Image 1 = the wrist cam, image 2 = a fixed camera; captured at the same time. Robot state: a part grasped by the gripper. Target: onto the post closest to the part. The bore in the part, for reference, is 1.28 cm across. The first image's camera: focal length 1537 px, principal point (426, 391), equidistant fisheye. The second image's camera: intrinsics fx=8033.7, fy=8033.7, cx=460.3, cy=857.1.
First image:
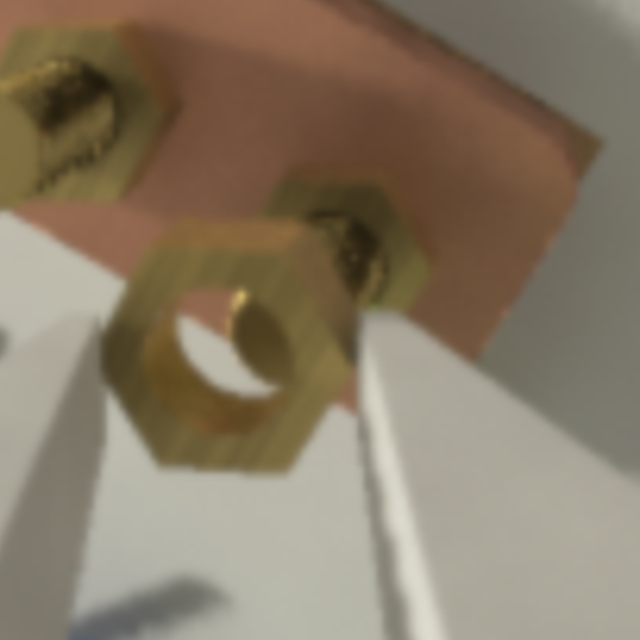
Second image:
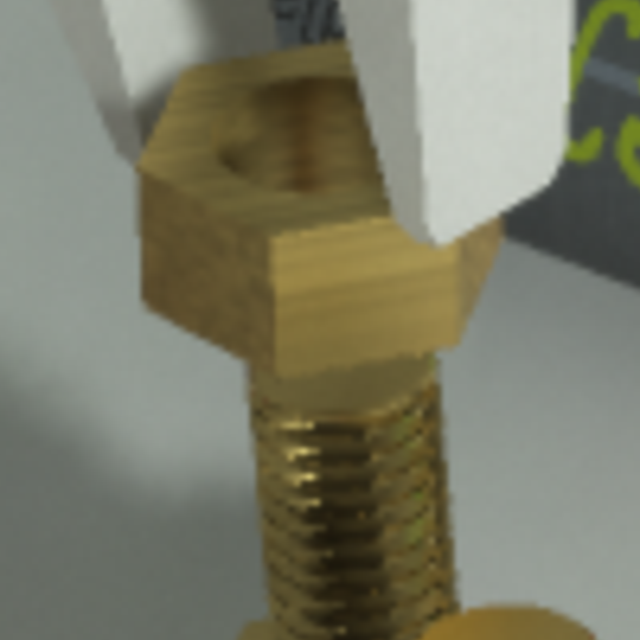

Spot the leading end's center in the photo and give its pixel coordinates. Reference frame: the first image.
(247, 326)

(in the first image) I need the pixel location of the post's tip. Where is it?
(289, 333)

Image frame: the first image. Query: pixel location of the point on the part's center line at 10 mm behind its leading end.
(218, 362)

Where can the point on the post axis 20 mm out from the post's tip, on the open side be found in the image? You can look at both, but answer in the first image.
(246, 403)

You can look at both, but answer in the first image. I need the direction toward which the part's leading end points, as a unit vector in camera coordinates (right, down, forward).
[0.13, -0.34, 0.93]

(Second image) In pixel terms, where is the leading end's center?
(323, 279)

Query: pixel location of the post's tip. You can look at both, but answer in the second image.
(341, 359)

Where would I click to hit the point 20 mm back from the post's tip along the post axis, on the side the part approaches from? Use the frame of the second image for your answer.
(316, 76)

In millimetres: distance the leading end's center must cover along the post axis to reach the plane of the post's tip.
8.1 mm

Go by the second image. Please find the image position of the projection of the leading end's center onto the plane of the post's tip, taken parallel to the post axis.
(333, 393)

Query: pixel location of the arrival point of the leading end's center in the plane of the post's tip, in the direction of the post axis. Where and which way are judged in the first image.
(265, 301)

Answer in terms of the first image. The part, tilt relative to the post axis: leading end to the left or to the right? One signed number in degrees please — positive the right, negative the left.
+3

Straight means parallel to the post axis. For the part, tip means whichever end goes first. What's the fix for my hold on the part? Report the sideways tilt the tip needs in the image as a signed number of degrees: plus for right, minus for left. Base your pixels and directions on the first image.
-3°

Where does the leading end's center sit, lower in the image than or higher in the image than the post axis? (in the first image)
Higher

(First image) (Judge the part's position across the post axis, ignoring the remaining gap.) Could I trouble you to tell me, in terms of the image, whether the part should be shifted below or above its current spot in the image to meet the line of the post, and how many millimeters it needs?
Below, 3.0 mm

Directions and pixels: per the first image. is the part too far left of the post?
yes

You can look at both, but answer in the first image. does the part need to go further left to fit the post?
no

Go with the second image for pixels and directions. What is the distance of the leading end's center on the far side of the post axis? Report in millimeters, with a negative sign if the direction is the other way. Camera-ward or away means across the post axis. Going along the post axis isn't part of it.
-3.6

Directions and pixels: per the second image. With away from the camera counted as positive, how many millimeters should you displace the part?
3.6 mm

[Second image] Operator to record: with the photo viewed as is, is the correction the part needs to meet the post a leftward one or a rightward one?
Rightward
